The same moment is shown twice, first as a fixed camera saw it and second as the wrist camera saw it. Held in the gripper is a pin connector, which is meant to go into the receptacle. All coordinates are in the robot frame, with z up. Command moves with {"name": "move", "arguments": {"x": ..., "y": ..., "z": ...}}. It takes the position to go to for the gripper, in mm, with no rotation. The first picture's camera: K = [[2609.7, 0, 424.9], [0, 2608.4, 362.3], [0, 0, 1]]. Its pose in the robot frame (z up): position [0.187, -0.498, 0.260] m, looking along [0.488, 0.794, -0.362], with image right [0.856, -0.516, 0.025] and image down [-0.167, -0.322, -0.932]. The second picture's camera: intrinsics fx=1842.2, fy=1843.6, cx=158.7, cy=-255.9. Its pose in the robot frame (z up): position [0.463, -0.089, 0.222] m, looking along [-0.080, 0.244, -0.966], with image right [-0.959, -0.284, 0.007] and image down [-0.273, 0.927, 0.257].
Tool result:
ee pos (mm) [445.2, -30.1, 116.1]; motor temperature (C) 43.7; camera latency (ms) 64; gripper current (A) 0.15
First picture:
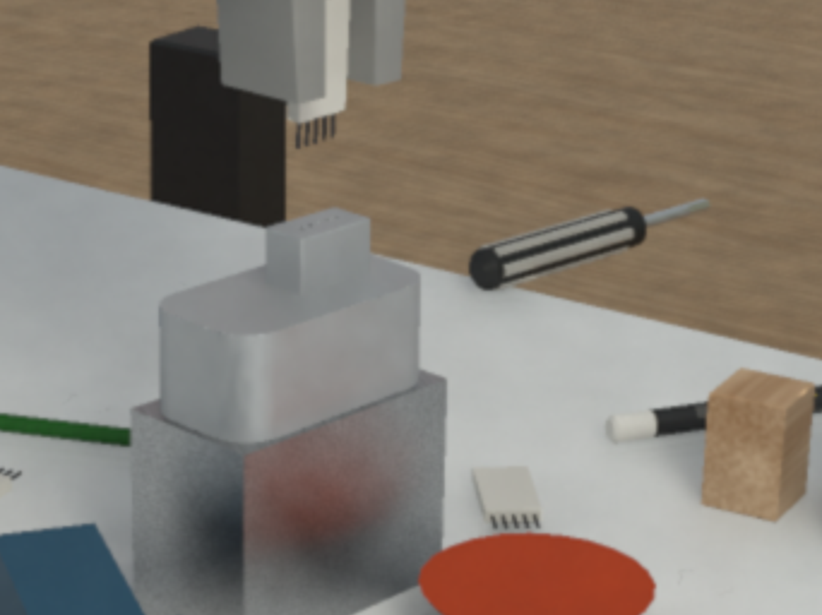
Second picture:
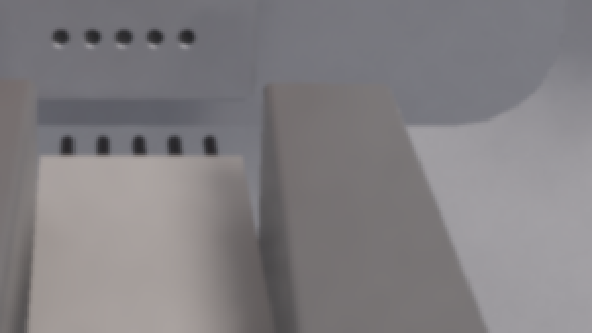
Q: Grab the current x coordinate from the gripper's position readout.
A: 445.2 mm
